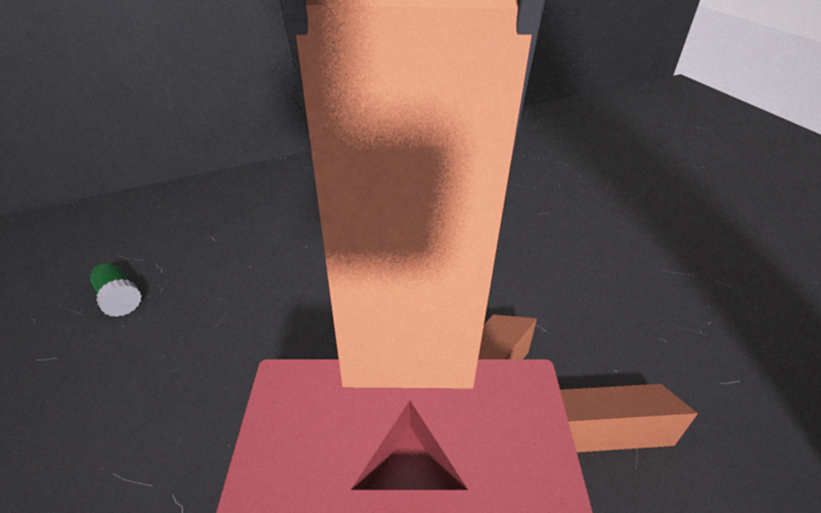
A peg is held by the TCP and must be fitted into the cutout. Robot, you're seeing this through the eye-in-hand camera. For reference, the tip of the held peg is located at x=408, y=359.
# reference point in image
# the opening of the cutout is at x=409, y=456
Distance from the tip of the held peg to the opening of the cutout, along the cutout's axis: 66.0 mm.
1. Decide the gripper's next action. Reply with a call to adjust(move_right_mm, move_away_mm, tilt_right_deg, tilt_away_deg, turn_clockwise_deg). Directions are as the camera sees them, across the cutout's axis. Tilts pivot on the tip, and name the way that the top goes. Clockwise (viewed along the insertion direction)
adjust(0.2, -1.1, -1, -1, 0)
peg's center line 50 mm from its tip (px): x=410, y=244
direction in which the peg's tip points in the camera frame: [-0.02, 0.76, 0.65]
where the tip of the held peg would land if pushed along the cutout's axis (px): x=409, y=454
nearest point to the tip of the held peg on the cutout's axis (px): x=408, y=362
